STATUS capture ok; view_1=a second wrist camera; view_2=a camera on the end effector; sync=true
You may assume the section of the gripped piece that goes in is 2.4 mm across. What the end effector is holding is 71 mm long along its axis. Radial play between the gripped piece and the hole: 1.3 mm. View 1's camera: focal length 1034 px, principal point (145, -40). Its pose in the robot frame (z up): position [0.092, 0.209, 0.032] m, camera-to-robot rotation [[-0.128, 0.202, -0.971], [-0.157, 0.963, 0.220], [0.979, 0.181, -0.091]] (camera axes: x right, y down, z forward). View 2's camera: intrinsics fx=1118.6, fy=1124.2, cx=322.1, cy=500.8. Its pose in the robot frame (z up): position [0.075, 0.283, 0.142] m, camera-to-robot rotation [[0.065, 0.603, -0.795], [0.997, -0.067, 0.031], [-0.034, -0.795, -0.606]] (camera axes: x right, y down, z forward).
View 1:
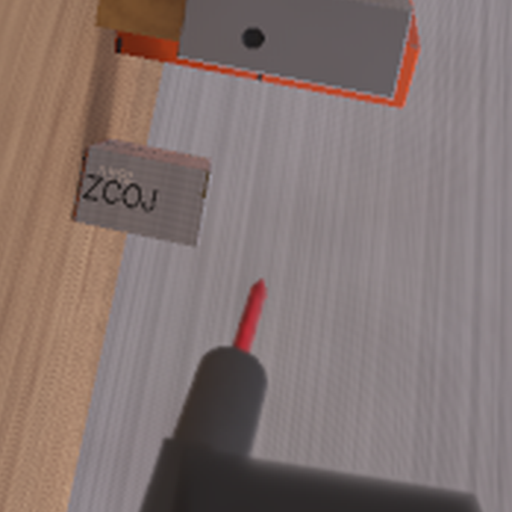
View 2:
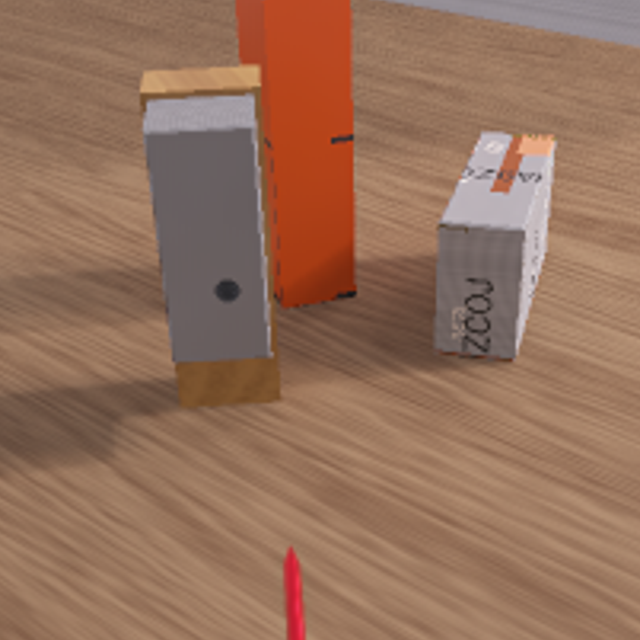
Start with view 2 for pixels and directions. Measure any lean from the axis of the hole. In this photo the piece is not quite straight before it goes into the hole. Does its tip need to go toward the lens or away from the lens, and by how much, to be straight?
Away from the lens, 7°

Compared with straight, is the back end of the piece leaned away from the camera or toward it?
Away from the camera

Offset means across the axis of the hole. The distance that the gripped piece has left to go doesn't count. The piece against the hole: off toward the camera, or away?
toward the camera

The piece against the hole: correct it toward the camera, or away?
away

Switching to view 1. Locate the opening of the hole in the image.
(253, 38)

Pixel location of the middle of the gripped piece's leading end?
(262, 279)

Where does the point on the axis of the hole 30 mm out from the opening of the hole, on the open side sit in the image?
(249, 80)

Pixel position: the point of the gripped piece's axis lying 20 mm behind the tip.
(239, 355)

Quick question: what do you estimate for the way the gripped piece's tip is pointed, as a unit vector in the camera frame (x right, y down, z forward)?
[0.25, -0.18, 0.95]

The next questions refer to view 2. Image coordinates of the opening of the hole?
(227, 291)

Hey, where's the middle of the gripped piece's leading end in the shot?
(290, 546)

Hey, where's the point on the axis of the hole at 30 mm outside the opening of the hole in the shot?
(227, 366)

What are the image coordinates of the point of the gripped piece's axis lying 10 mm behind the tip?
(294, 602)

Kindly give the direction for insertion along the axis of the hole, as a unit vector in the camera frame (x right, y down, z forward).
[-0.07, -0.60, 0.79]

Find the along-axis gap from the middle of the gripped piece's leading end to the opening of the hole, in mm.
89

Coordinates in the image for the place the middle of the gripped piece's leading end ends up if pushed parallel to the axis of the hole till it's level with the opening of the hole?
(271, 263)

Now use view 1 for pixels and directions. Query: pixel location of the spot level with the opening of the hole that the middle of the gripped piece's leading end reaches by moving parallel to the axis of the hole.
(269, 81)
